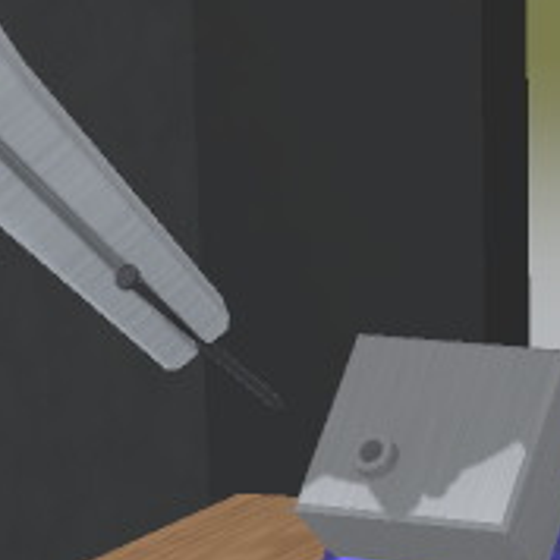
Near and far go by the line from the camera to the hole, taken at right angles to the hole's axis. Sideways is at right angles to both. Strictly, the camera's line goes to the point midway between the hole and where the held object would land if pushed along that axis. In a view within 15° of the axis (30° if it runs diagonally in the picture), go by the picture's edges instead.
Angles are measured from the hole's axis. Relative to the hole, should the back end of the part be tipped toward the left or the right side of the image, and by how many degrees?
Toward the right side, 7 degrees
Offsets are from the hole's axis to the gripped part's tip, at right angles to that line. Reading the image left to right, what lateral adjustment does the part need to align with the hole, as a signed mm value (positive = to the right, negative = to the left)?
+7 mm
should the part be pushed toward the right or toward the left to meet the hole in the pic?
toward the right
